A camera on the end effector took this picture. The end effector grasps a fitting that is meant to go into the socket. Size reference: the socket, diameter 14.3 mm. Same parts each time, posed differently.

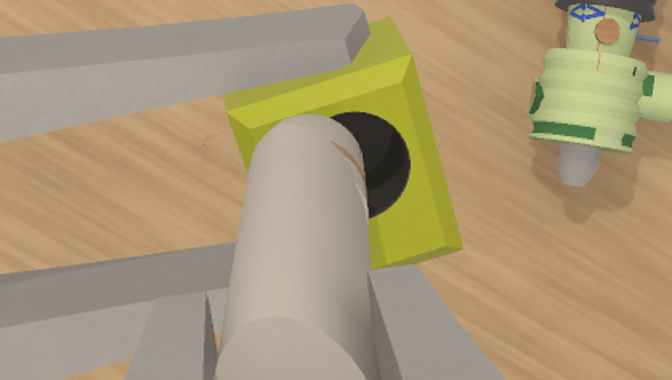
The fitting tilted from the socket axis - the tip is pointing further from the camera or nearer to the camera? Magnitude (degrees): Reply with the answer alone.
Further, 2°

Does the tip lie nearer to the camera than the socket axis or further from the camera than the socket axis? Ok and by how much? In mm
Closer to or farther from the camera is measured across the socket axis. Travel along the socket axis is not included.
Nearer, 2.7 mm
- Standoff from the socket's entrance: 2.6 mm

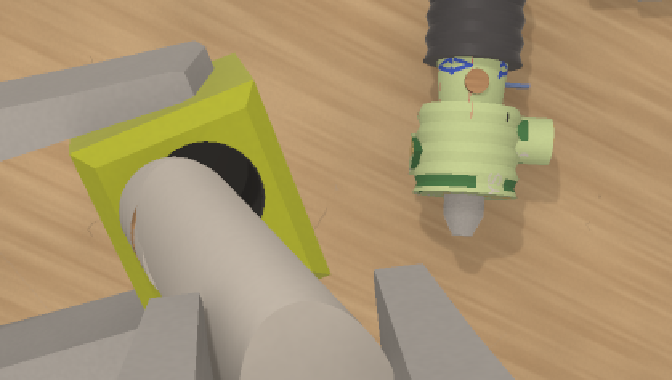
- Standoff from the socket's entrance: 1.3 mm

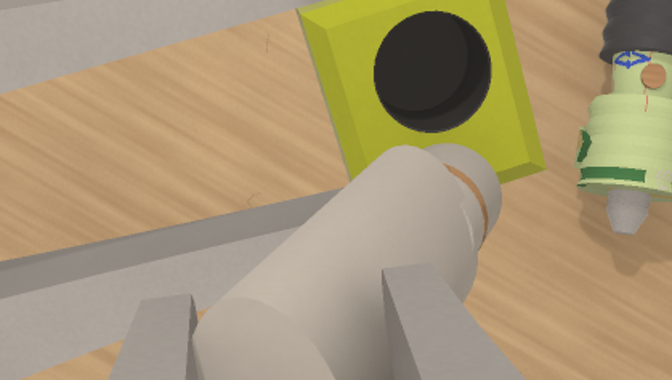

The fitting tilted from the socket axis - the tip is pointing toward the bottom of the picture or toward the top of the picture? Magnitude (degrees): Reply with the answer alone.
Up, 3°

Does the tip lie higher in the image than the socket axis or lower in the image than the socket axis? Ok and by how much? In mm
Lower, 14.9 mm

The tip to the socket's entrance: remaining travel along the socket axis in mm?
Can't tell exactly from nearly end-on: about 0 to 12 mm. A side view would settle it.

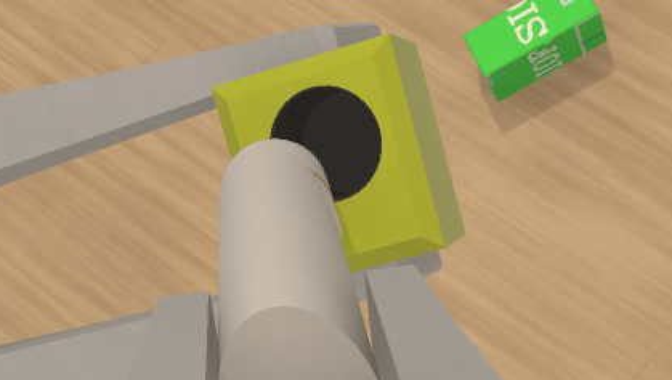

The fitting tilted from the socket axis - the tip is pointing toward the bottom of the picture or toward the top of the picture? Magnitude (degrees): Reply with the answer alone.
Up, 13°

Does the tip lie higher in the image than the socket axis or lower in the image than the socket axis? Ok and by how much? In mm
Lower, 5.7 mm

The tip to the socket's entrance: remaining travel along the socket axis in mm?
Can't tell exactly from nearly end-on: about 0 to 13 mm. A side view would settle it.

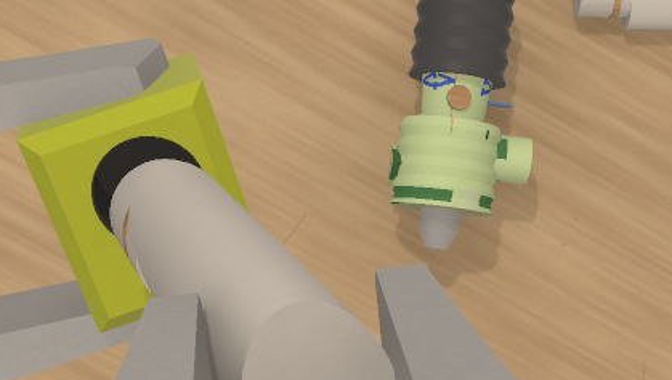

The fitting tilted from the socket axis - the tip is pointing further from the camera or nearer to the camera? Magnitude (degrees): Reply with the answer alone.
Further, 1°

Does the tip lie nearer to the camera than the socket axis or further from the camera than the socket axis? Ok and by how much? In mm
Further, 0.8 mm
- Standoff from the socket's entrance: 6.5 mm

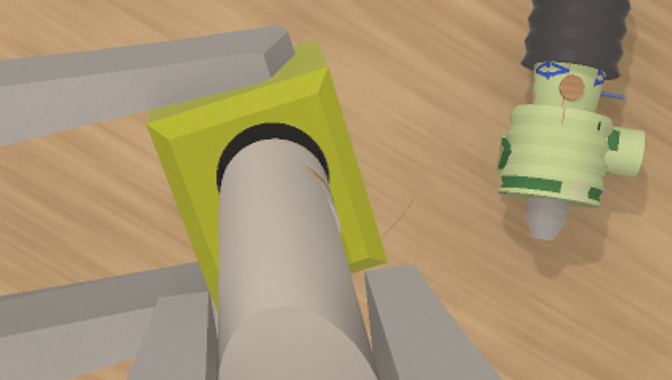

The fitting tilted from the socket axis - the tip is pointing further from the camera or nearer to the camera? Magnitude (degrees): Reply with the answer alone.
0°

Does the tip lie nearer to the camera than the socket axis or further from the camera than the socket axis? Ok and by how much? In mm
0.0 mm
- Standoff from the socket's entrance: 5.7 mm

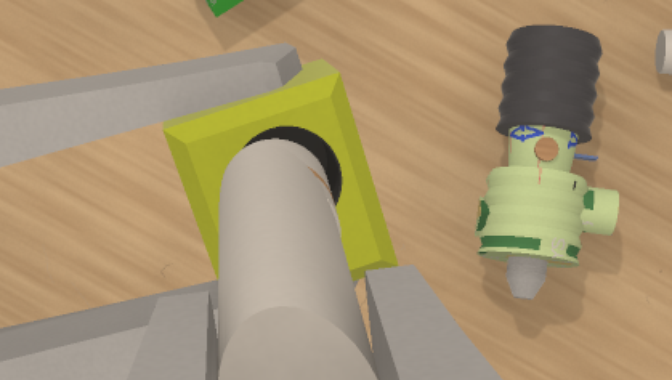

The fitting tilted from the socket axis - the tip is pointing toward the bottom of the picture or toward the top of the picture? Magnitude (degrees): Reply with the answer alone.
Up, 5°

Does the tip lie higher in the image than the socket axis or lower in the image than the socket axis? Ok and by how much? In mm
Higher, 0.5 mm

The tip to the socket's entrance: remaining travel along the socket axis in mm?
Can't tell exactly from nearly end-on: about 1 to 18 mm. A side view would settle it.
